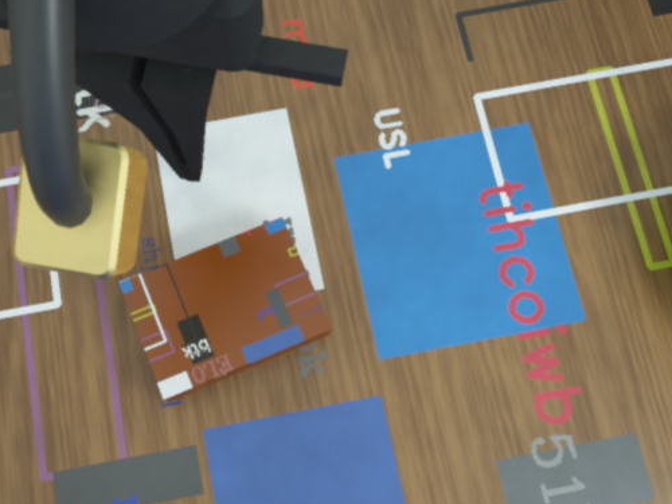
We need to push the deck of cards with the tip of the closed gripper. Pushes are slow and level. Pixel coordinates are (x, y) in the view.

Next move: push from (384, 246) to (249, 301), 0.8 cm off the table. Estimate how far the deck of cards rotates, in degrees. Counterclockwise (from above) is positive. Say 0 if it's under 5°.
0

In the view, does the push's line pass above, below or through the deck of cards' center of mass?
Through it

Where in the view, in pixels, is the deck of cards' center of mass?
(226, 309)
